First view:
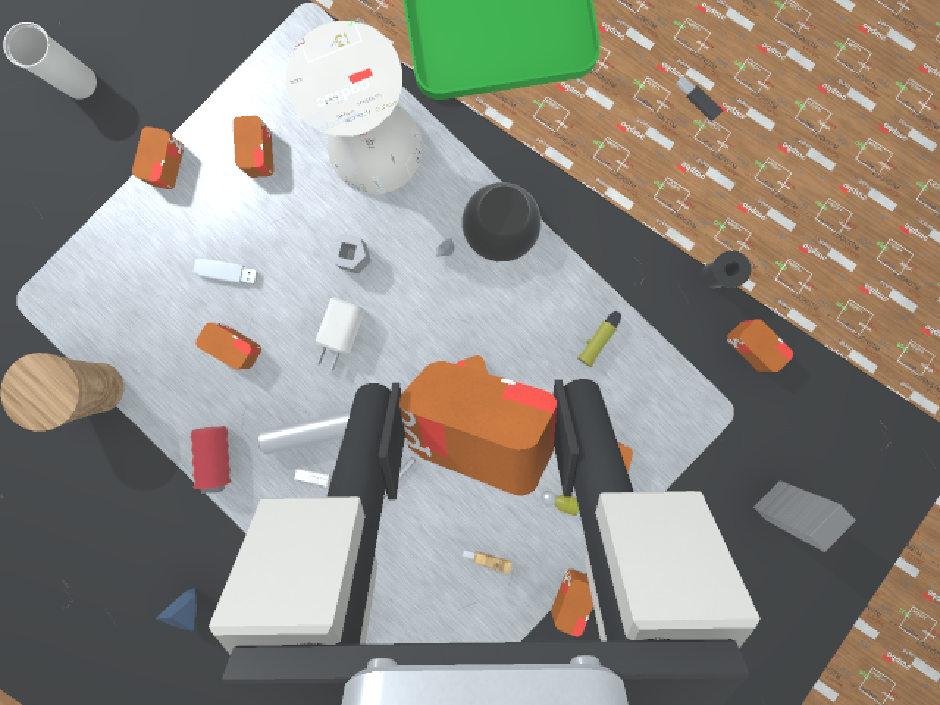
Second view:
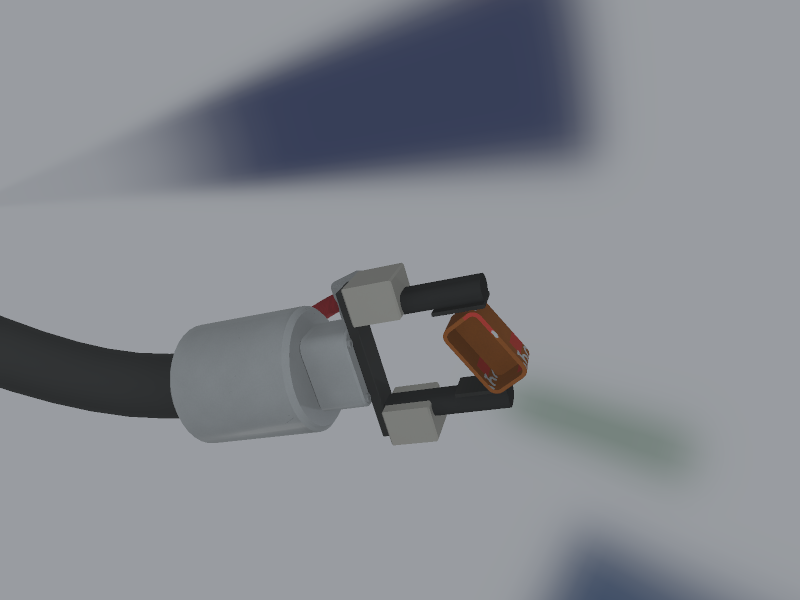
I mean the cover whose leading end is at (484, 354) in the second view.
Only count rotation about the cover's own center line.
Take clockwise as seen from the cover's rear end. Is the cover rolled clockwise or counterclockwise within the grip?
clockwise
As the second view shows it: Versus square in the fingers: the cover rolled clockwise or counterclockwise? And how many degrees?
28° counterclockwise
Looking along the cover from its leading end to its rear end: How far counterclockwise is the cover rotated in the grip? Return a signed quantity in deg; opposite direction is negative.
+28
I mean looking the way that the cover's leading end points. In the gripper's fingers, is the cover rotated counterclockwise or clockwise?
clockwise
